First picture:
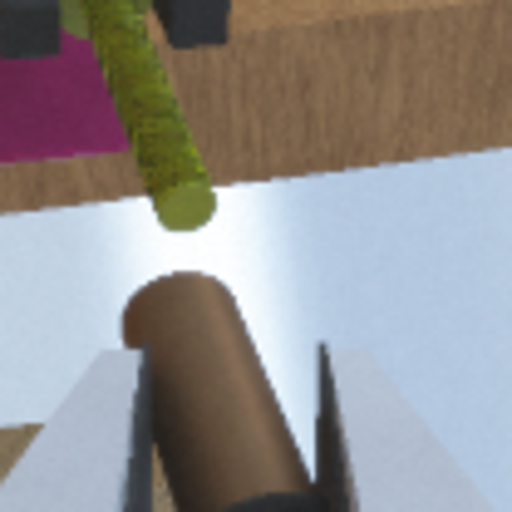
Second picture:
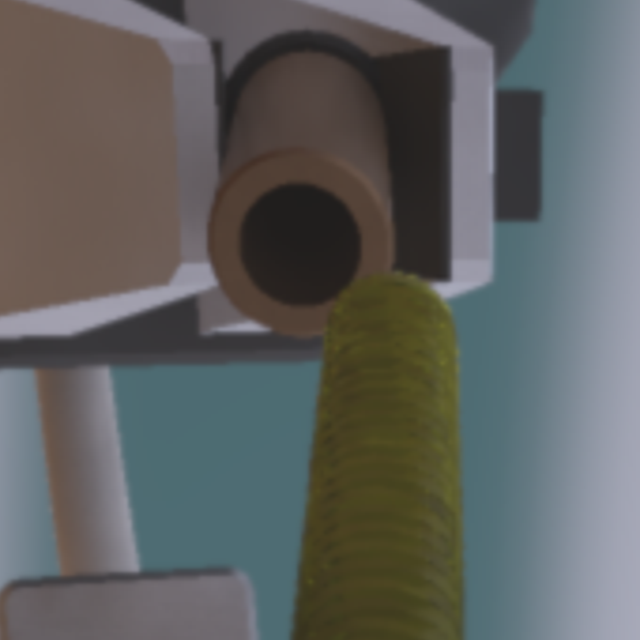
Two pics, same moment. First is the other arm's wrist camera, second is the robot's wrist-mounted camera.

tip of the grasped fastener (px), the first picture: (188, 210)
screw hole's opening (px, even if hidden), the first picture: (178, 317)
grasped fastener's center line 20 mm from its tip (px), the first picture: (149, 113)
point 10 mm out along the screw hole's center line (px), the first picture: (159, 264)
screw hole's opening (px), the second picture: (300, 246)
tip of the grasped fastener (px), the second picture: (391, 333)
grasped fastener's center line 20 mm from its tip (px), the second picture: (384, 500)
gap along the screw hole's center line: 2.11 cm
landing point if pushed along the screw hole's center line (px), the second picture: (385, 237)
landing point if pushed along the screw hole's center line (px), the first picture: (231, 316)
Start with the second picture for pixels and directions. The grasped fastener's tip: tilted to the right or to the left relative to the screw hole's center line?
right
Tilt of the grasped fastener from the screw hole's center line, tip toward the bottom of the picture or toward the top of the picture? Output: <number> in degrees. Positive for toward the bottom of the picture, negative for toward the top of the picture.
-6
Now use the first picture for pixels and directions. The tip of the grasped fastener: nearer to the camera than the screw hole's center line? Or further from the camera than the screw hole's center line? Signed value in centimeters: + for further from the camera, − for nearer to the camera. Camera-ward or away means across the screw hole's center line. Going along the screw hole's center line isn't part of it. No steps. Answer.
0.25
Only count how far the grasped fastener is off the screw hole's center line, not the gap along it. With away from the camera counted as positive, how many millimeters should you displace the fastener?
-2.5 mm
